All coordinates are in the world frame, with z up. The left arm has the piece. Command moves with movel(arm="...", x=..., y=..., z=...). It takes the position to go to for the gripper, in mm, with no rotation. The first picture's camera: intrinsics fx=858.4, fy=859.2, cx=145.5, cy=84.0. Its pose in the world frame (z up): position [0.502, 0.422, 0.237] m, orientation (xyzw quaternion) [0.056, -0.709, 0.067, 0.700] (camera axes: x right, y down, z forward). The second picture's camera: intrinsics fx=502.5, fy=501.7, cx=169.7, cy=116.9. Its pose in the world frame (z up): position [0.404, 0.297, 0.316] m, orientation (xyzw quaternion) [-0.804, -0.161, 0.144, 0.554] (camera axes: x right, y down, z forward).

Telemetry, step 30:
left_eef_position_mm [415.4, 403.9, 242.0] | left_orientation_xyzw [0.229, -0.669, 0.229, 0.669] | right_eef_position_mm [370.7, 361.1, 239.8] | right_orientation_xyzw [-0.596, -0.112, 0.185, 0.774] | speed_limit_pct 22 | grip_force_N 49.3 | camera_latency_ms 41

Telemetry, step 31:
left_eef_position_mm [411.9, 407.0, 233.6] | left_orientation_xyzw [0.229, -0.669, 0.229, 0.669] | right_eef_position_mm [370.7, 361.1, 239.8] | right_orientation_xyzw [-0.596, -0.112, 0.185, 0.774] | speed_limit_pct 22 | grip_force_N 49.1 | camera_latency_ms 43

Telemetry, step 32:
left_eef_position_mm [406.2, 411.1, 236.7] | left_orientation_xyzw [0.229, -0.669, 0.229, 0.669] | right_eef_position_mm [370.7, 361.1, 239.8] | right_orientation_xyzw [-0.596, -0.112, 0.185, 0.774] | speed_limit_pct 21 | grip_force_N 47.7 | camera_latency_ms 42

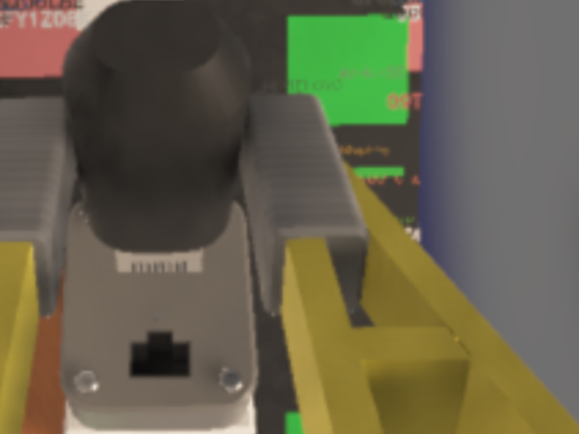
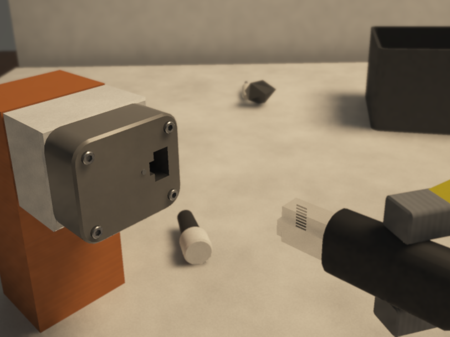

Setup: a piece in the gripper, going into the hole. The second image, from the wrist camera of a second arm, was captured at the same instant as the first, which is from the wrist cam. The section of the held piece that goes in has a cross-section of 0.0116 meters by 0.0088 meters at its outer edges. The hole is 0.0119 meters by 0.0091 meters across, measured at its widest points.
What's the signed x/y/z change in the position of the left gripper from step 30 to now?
[-9.2, 7.2, -5.3]
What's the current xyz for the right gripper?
[370.7, 361.1, 239.8]
